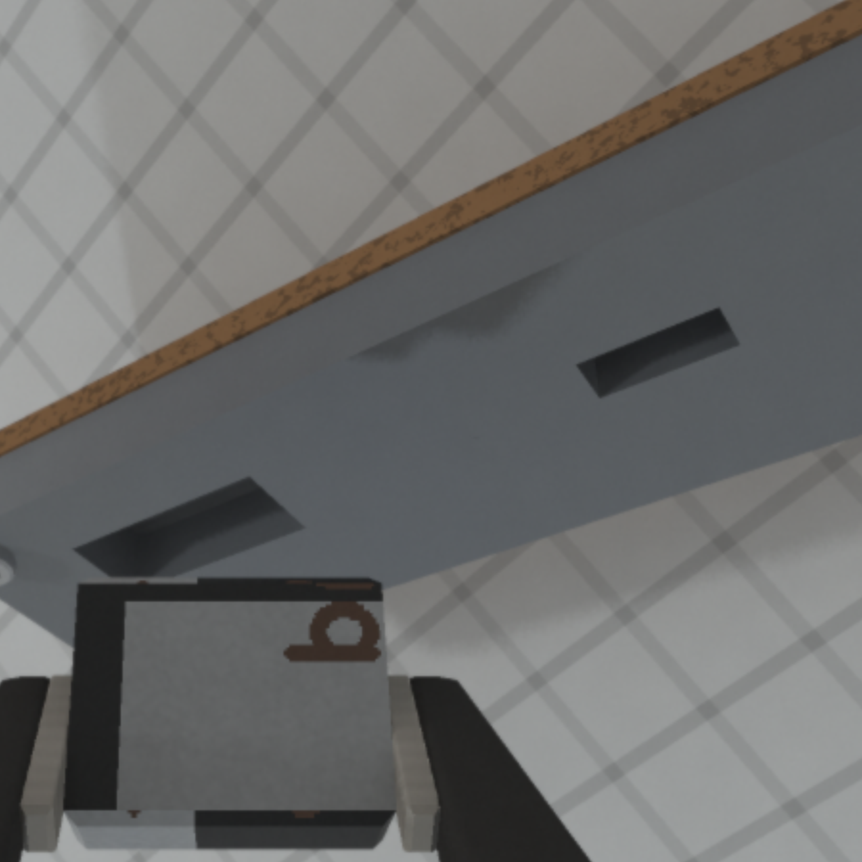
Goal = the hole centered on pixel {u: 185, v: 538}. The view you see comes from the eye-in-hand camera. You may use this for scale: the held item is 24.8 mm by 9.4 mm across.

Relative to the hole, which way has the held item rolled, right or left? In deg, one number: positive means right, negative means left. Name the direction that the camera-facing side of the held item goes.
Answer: 38
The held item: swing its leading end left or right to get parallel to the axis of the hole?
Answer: right
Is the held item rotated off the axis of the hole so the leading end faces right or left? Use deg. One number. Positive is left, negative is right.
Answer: 6
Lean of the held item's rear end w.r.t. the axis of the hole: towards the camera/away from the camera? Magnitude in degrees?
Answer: away, 8 degrees
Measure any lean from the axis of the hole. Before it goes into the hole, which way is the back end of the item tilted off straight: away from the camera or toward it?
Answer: The back end is tilted 8° away from the camera.
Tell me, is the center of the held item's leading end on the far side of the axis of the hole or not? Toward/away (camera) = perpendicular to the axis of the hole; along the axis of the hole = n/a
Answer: no
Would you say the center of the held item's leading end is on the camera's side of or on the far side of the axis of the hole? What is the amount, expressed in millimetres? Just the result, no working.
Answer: camera's side, 26 mm
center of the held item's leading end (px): [229, 596]
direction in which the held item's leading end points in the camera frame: [0.00, -0.89, 0.46]
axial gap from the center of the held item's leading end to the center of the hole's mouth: 24 mm
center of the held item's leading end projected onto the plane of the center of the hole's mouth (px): [251, 391]
